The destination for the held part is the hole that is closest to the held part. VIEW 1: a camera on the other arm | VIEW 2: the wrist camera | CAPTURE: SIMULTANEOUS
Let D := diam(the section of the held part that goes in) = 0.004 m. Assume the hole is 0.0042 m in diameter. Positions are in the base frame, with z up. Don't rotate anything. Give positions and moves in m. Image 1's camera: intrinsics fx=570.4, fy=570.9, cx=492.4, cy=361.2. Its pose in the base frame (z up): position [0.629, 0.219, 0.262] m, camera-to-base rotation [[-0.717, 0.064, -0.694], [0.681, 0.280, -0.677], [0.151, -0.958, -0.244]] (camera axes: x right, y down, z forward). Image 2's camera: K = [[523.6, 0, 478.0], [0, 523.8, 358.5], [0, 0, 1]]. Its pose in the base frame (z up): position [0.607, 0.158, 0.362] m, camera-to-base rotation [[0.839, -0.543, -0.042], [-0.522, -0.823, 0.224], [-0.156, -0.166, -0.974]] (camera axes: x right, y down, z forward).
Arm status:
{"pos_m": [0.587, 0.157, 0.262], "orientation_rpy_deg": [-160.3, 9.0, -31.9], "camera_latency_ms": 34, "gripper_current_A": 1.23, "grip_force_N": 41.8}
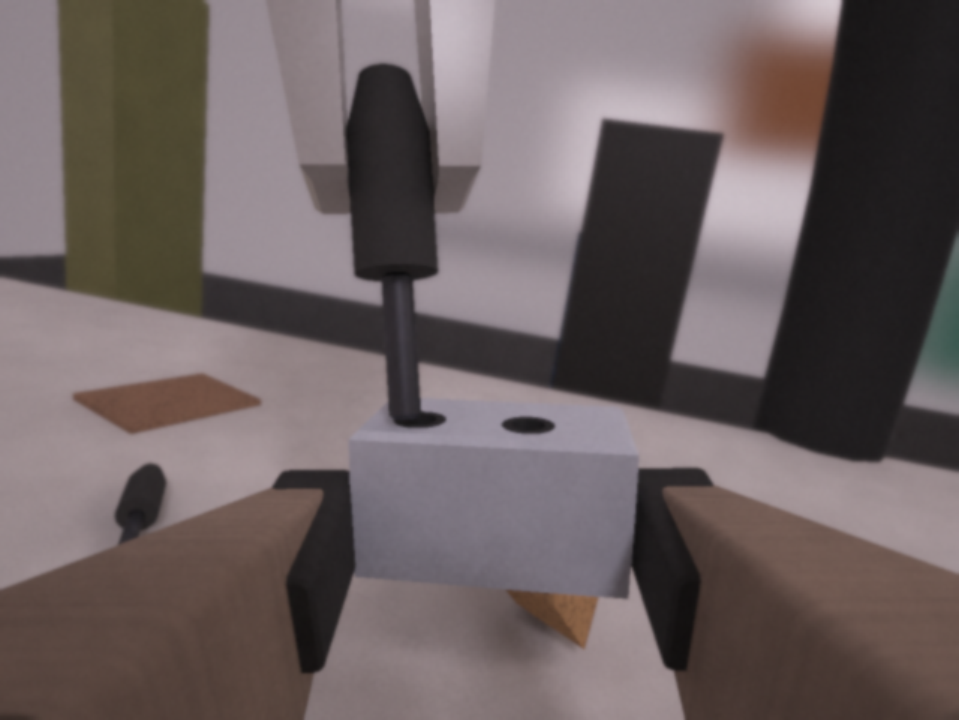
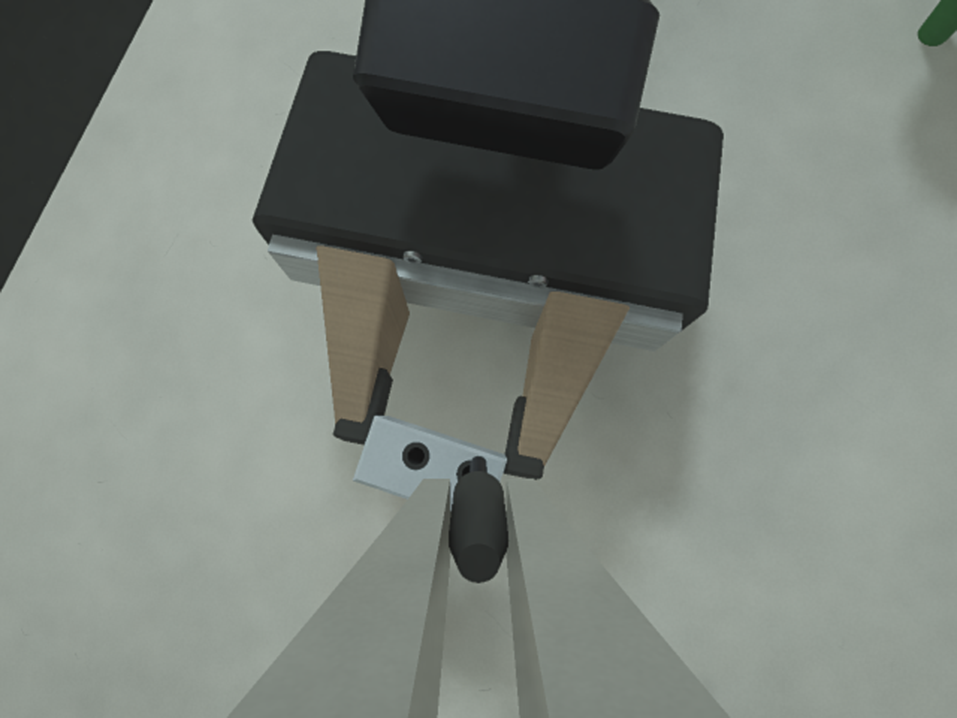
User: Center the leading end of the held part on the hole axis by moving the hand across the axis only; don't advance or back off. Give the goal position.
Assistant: [0.584, 0.156, 0.262]
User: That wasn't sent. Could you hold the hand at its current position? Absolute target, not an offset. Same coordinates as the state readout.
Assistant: [0.587, 0.157, 0.262]
